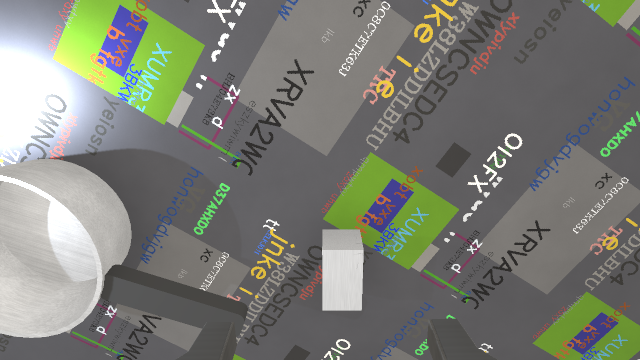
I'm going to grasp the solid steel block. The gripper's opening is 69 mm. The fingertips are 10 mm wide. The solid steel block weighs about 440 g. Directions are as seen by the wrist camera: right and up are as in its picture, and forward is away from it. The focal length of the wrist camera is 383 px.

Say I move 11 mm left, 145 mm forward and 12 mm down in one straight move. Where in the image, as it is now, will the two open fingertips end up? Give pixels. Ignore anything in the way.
(264, 271) and (357, 270)

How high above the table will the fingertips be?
42 mm

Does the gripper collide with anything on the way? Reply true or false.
false

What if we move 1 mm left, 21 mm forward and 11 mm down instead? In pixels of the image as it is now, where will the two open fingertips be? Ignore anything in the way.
(243, 340) and (410, 338)

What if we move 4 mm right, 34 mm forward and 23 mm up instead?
(260, 252) and (414, 249)

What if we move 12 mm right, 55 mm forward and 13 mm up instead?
(283, 264) and (420, 262)

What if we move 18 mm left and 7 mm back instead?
(179, 341) and (381, 339)

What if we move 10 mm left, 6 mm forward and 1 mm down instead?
(212, 330) and (396, 327)
